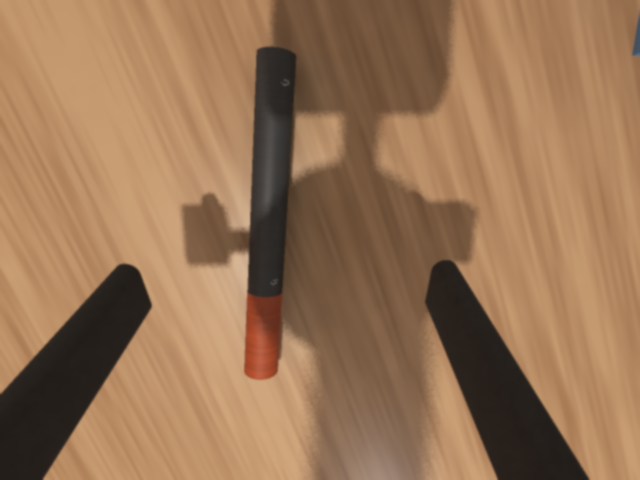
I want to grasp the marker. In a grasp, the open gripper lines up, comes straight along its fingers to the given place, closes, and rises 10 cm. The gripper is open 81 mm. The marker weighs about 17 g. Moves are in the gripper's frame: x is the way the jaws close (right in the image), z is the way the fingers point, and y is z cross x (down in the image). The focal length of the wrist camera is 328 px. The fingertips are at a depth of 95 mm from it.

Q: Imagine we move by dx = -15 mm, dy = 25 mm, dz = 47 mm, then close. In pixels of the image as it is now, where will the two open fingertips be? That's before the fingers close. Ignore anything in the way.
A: (176, 265) and (356, 263)

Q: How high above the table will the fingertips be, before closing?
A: 8 mm

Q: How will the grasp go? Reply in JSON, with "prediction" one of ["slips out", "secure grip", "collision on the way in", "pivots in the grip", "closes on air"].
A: {"prediction": "secure grip"}

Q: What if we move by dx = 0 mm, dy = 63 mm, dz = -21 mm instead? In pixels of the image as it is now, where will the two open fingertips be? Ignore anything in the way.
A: (173, 474) and (415, 472)

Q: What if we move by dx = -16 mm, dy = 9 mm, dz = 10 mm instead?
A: (120, 290) and (366, 287)
